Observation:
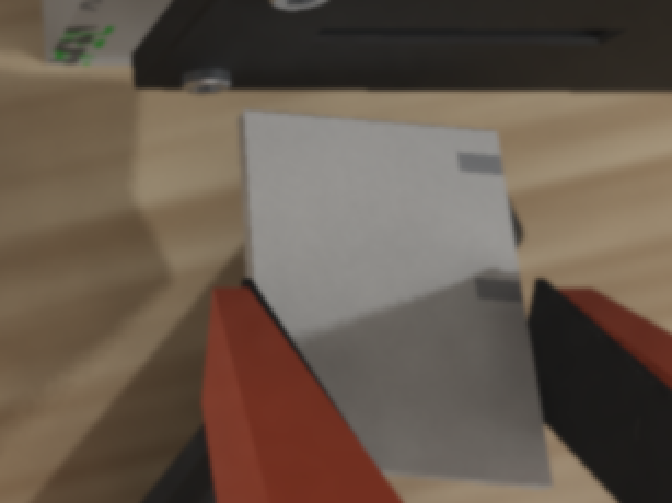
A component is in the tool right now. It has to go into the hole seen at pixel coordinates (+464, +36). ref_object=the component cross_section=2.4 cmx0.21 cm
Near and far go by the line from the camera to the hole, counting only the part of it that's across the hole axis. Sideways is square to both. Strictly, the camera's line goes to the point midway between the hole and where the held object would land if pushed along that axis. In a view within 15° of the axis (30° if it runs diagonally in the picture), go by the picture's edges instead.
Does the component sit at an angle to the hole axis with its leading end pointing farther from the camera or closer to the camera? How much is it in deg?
7° farther
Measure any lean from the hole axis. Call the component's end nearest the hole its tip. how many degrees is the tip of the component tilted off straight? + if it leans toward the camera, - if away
-7°
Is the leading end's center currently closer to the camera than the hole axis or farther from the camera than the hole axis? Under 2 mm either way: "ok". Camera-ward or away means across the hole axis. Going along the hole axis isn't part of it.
Farther
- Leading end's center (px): (365, 122)
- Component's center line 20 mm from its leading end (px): (388, 332)
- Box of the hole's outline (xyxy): [314, 30, 618, 42]
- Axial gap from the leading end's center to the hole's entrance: 4 mm
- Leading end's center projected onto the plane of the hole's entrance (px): (359, 86)
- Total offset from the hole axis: 15 mm
